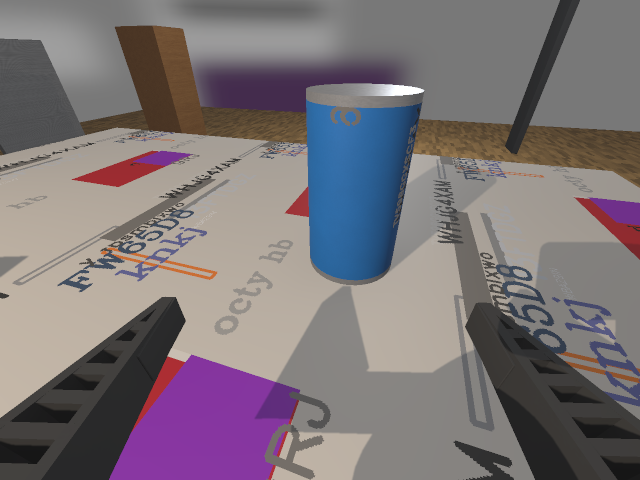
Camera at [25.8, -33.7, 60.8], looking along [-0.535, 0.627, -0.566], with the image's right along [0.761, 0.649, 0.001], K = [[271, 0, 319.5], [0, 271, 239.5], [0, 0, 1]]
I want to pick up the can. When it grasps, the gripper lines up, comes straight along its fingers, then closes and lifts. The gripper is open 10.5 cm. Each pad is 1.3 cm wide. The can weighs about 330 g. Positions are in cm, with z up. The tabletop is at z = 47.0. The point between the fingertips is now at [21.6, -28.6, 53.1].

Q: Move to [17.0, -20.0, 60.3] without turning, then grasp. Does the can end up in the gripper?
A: No

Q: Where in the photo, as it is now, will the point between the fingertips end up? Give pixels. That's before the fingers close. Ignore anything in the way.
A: [364, 67]

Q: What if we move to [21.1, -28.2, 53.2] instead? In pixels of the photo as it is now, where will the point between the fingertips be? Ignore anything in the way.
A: [319, 297]

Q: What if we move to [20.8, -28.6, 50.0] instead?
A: [309, 349]

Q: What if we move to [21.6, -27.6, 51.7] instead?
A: [339, 319]

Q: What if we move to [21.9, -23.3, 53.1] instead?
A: [399, 250]

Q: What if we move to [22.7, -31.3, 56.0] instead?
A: [285, 321]

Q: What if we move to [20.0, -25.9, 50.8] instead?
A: [334, 295]

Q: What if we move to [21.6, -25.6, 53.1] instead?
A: [368, 270]

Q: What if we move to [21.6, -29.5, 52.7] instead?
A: [307, 336]
